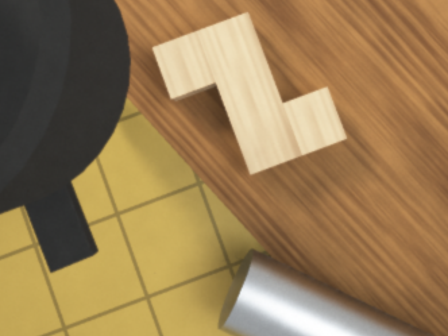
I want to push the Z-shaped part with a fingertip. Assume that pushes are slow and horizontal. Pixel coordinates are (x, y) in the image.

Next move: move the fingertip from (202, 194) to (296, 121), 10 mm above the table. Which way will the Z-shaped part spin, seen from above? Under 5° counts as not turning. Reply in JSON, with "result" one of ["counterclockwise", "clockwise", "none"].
{"result": "counterclockwise"}

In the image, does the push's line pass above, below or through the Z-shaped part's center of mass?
Below it

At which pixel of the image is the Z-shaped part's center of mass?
(248, 94)

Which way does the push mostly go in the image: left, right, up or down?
right
